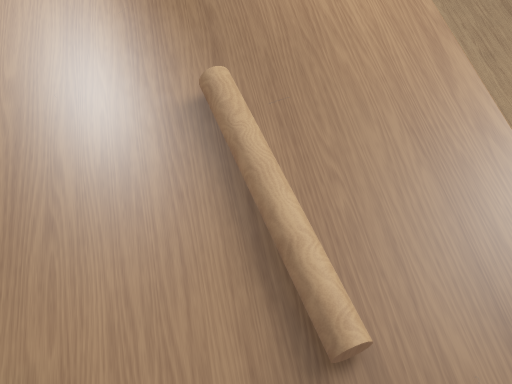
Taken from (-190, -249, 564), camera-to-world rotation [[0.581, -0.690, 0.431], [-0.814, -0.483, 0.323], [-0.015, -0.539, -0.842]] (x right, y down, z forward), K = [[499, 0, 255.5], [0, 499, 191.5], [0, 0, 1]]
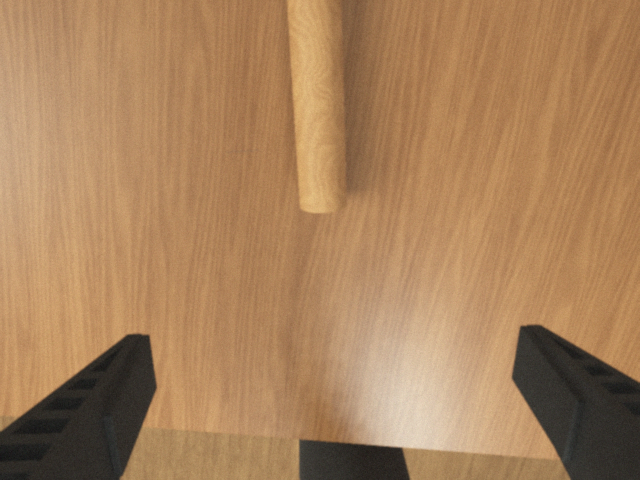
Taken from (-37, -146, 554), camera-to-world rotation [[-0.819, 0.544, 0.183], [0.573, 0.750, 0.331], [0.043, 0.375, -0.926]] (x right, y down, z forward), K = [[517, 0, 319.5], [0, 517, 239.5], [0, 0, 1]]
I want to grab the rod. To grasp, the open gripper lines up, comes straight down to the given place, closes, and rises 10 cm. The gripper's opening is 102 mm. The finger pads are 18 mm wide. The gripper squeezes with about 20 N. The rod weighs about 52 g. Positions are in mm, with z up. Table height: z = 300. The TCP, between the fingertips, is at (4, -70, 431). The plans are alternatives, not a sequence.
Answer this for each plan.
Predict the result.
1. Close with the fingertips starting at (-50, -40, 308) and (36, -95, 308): It's held firmly, and lifts cleanly.
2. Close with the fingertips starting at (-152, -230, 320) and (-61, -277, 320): It slips out of the fingers as they lift.
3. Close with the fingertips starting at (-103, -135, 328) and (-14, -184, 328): The fingers miss it, and close on air.
